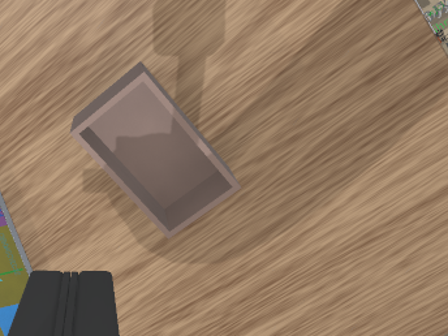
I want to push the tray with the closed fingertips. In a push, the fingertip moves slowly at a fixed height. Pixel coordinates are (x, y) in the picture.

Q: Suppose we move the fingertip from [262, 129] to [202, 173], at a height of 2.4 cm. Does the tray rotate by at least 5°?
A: Yes
